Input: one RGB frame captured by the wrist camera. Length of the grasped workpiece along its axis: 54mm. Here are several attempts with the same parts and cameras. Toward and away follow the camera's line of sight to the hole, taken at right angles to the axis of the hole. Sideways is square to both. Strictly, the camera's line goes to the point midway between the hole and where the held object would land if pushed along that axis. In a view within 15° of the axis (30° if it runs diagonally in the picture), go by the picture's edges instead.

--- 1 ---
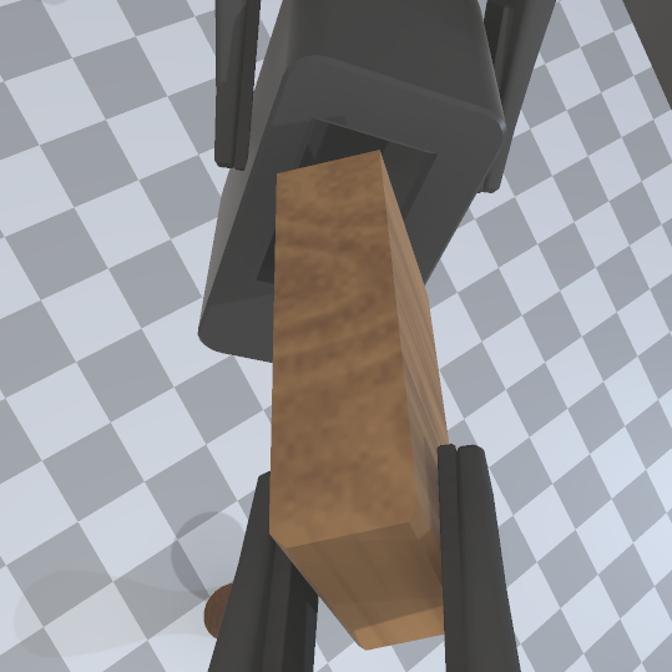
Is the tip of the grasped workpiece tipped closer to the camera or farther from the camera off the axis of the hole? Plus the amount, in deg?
2.0° closer
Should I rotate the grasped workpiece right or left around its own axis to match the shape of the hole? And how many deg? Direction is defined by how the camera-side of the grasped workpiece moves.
34.5° right
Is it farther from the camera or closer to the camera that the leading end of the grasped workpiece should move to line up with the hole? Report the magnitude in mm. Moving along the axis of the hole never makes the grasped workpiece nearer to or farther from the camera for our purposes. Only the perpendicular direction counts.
4.0 mm farther
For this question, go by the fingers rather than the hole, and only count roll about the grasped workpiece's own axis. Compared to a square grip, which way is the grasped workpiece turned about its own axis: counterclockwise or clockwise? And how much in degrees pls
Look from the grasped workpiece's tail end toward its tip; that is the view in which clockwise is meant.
2.7° counterclockwise
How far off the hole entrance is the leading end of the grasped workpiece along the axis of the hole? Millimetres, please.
6.9 mm

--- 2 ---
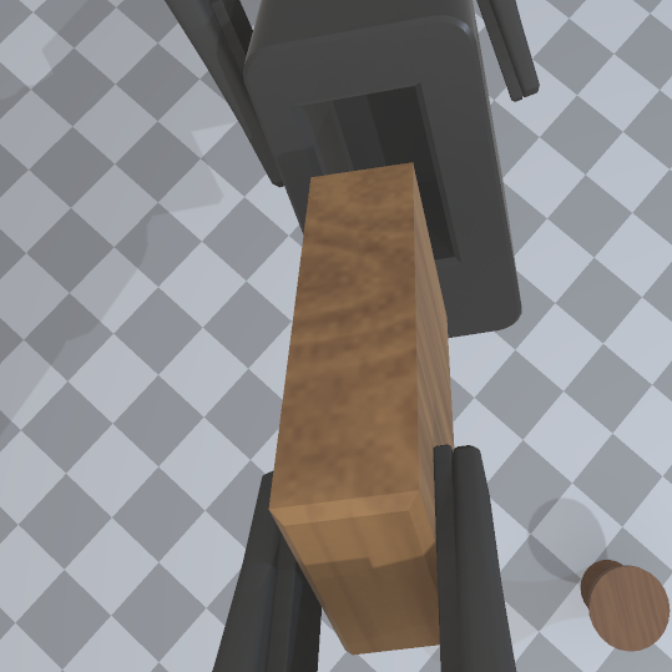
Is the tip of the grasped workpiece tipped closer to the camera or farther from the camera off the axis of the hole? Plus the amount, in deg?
0.0°
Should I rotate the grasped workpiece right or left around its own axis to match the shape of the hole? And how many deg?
1.5° left
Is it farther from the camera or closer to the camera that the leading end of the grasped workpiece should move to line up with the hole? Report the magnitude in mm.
2.4 mm closer
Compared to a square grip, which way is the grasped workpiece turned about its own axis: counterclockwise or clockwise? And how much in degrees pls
0.0°
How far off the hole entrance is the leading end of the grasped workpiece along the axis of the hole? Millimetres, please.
10.7 mm

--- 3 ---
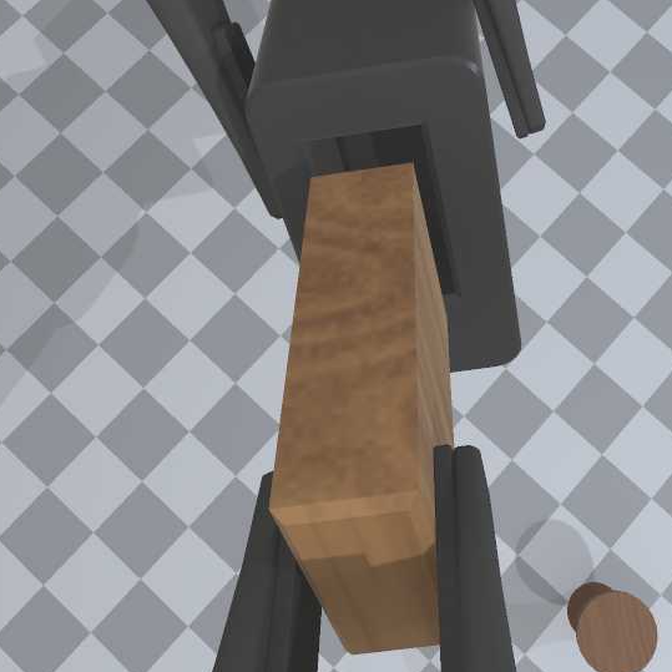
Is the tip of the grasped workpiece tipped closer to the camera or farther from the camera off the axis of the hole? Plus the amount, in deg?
0.0°
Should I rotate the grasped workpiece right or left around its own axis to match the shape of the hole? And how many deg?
0.0°
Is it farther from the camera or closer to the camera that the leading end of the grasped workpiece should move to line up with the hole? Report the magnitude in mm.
0.0 mm
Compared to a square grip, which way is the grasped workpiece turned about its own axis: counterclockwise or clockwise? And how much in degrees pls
0.0°
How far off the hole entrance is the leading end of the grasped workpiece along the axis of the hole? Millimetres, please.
4.5 mm

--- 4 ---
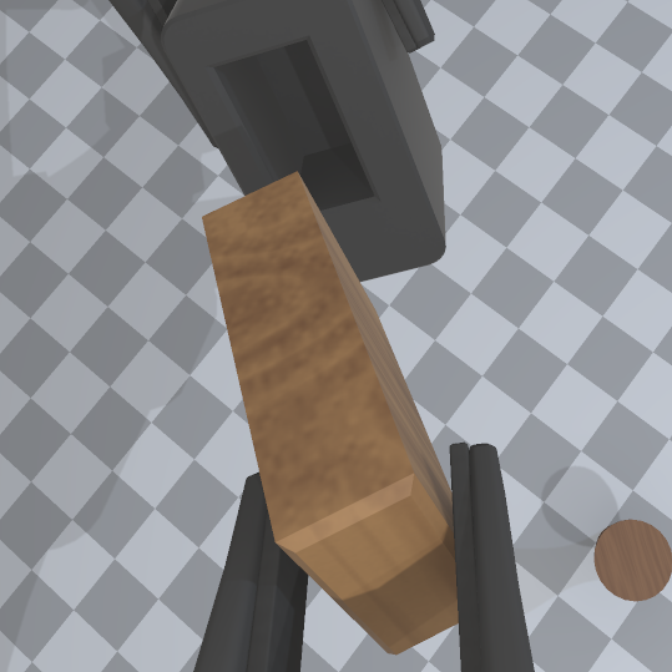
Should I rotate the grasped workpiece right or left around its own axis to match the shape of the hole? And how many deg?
1.2° right
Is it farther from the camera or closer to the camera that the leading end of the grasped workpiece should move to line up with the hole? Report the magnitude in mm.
1.6 mm farther
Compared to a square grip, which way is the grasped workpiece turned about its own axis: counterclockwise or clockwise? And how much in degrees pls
8.6° counterclockwise
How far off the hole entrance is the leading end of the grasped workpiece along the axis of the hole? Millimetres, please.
36.5 mm

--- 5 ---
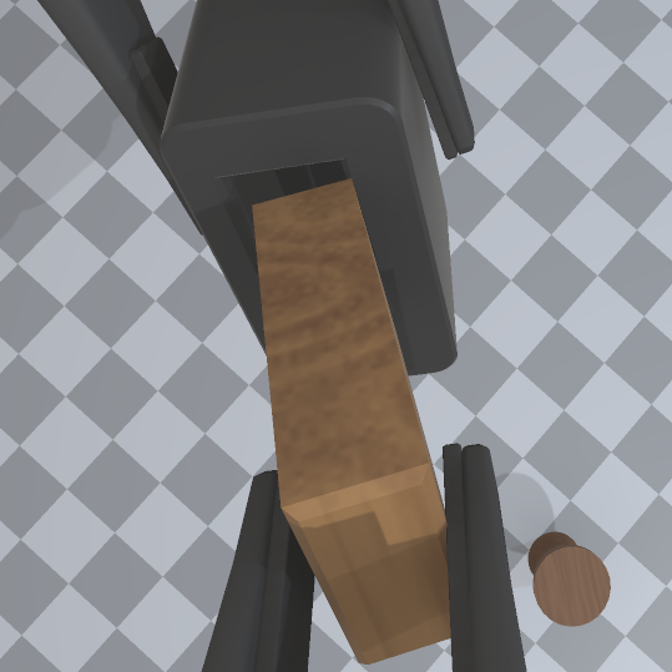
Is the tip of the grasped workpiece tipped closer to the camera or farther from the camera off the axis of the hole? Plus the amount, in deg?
11.8° farther
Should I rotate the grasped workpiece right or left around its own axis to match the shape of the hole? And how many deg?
0.0°
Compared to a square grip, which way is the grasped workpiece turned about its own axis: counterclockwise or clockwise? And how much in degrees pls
0.9° counterclockwise
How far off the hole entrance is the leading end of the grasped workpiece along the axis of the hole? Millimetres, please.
3.5 mm

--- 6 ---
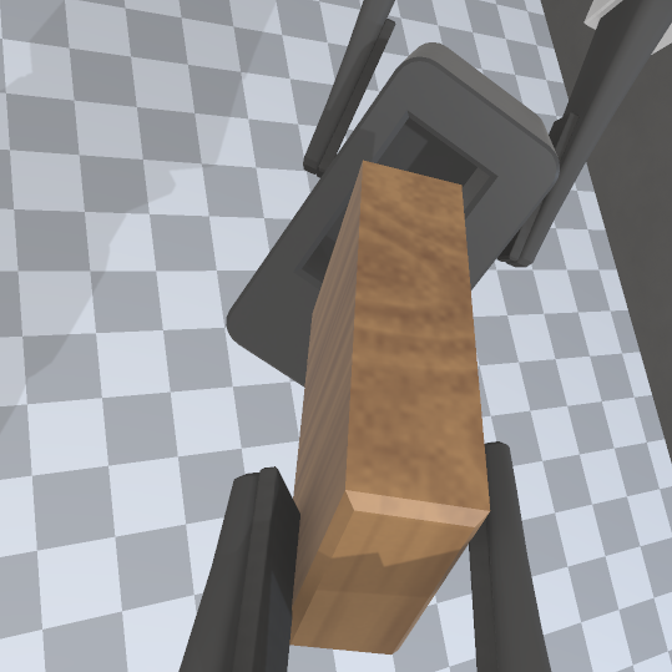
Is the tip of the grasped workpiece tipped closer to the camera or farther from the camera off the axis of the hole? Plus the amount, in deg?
21.1° closer
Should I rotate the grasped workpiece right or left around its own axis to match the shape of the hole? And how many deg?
17.1° right
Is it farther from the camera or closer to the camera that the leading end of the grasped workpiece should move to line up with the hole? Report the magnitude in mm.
2.7 mm farther
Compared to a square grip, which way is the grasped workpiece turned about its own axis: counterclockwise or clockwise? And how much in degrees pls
27.3° clockwise
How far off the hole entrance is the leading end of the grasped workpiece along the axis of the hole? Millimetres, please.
22.1 mm

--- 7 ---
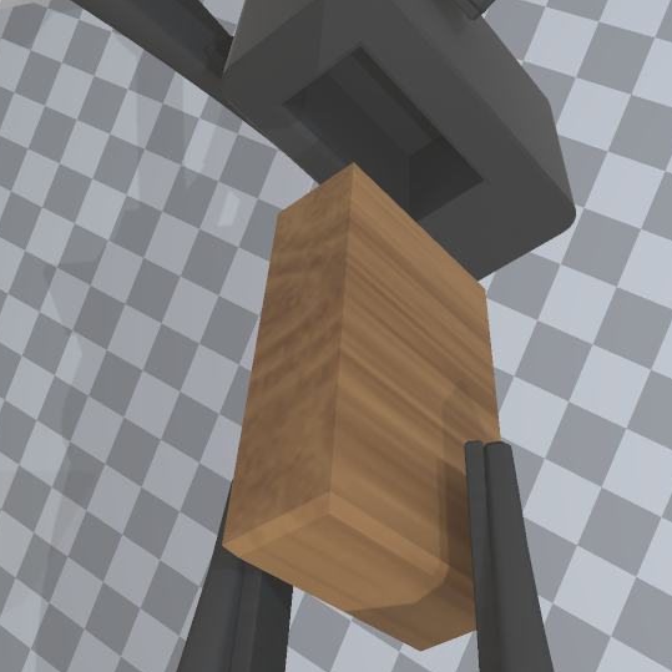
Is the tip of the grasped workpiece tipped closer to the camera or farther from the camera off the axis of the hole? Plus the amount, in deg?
0.1° farther
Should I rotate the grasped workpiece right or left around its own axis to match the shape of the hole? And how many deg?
0.0°
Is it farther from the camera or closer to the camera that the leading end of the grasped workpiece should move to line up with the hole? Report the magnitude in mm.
0.3 mm closer
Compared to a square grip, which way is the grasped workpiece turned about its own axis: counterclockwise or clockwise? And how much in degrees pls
28.6° counterclockwise
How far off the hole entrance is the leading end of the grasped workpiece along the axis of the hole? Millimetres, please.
25.9 mm

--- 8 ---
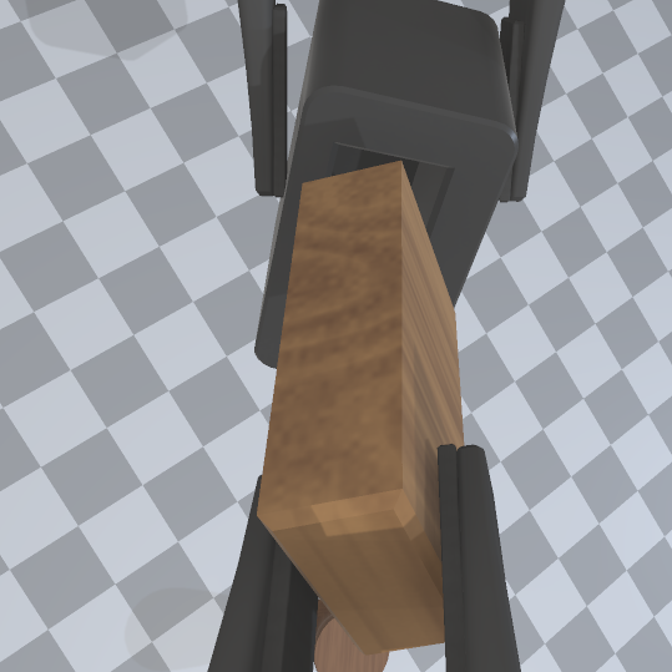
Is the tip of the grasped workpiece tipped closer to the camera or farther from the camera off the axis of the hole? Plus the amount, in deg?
0.0°
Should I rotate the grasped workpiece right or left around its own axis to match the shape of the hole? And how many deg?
30.1° right
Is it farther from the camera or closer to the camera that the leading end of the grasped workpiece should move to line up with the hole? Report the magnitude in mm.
8.6 mm farther
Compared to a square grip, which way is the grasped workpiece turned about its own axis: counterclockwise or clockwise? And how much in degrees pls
5.5° counterclockwise
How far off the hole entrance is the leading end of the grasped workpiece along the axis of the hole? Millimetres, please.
11.5 mm
